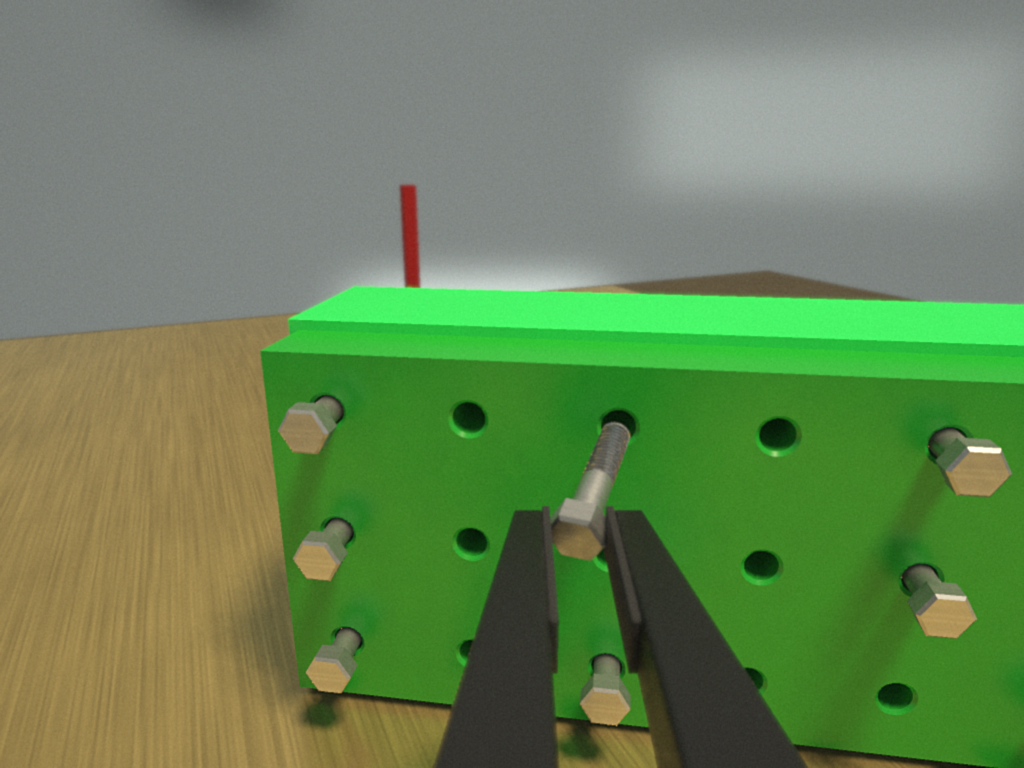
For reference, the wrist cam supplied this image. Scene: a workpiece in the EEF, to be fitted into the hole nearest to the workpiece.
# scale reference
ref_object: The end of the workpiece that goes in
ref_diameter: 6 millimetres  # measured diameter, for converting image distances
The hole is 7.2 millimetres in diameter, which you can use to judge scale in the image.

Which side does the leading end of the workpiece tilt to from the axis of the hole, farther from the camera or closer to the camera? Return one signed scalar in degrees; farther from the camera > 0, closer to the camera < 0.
-16
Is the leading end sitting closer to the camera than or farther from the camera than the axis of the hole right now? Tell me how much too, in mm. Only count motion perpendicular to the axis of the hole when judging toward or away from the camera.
farther, 0.5 mm
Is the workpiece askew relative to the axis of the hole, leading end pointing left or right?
right
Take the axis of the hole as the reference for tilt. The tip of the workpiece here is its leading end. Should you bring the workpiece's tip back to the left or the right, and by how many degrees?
The left, 12°
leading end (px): (615, 433)
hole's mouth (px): (618, 427)
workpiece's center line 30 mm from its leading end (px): (574, 540)
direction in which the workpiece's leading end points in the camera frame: [0.35, -0.54, 0.76]
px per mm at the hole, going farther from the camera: 4.6
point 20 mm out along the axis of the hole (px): (617, 469)
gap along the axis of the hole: 2.1 mm
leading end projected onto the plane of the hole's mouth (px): (616, 429)
